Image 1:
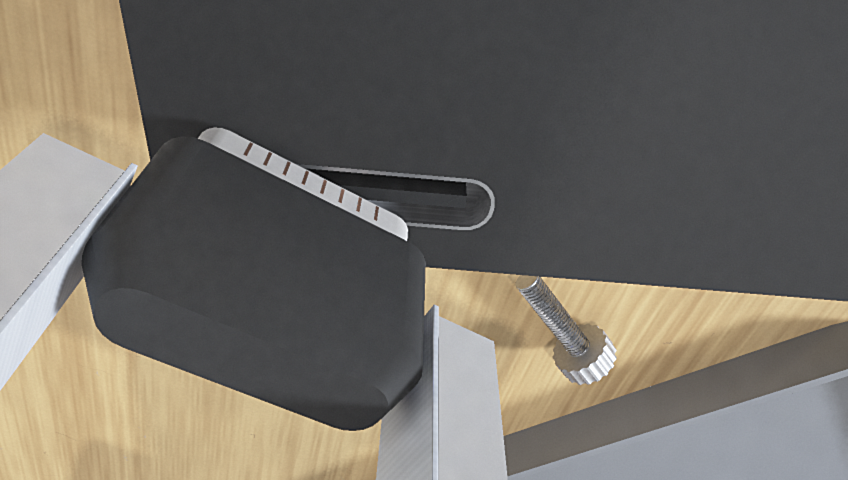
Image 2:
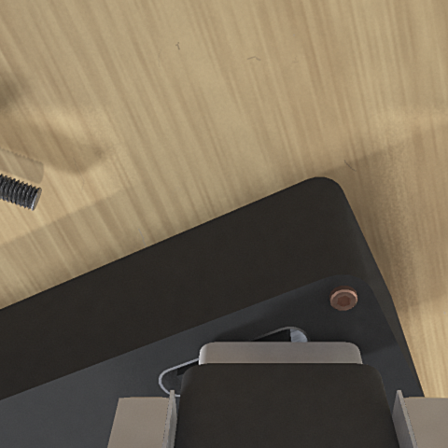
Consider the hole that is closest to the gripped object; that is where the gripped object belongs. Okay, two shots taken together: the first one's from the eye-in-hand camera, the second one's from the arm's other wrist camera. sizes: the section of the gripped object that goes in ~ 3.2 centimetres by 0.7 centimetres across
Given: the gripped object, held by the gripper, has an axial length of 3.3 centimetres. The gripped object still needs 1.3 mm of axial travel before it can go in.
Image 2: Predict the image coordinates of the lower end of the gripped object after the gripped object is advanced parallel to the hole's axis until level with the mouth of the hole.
(279, 349)
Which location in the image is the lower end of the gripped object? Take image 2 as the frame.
(279, 354)
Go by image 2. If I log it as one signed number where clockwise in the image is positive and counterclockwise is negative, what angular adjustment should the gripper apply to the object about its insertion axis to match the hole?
-26°
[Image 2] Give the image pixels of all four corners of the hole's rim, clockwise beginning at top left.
(155, 375), (297, 324), (313, 350), (173, 398)
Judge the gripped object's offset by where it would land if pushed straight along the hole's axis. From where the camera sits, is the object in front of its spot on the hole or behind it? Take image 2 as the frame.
in front
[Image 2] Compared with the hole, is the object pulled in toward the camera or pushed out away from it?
Pulled in
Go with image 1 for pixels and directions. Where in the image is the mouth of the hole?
(378, 197)
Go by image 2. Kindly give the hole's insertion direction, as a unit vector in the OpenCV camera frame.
[0.00, -0.53, 0.85]
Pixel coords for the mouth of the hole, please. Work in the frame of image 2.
(232, 363)
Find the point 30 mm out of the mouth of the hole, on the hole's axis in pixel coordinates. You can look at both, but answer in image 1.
(355, 348)
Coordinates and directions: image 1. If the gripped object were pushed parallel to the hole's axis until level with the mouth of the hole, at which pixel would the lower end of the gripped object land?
(308, 187)
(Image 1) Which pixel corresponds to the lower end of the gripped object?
(306, 192)
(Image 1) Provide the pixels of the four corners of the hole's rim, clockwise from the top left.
(264, 164), (493, 184), (485, 228), (267, 210)
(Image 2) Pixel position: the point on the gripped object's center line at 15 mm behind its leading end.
(283, 414)
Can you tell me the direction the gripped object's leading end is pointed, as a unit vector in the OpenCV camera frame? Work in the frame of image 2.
[0.00, -0.53, 0.85]
